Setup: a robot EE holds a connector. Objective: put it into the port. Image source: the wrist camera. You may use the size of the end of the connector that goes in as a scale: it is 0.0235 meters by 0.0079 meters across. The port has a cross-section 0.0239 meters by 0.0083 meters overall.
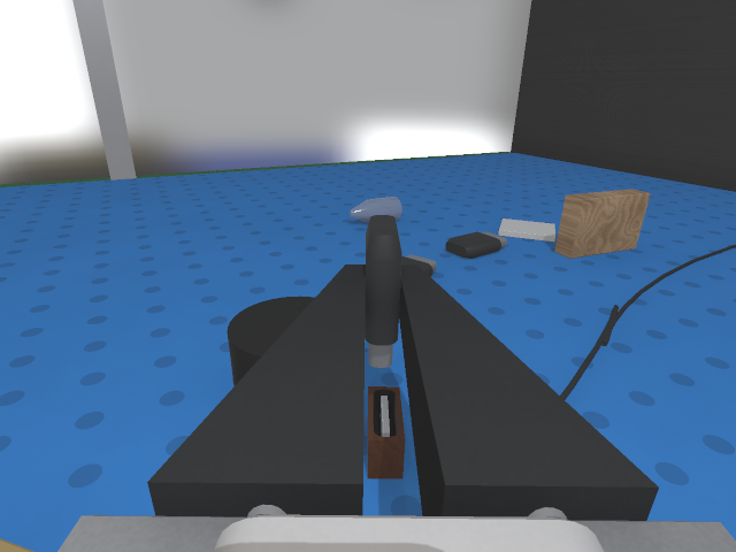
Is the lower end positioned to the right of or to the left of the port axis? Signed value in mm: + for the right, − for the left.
-3
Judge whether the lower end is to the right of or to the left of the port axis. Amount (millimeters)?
3 mm left
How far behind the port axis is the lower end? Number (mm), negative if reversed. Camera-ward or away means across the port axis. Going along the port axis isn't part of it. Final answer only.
+12
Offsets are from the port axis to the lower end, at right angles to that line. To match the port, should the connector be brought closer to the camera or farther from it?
Closer
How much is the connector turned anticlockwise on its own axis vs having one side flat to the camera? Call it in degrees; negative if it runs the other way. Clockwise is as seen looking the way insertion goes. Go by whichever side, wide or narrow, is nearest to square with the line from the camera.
+2
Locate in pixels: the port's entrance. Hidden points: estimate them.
(385, 411)
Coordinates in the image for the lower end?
(379, 348)
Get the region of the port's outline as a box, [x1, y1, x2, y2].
[372, 389, 399, 436]
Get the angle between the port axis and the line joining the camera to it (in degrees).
50
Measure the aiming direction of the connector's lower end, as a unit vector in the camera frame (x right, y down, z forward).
[-0.02, 0.92, 0.39]
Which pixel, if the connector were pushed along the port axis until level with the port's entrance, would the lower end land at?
(378, 389)
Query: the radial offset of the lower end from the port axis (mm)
12
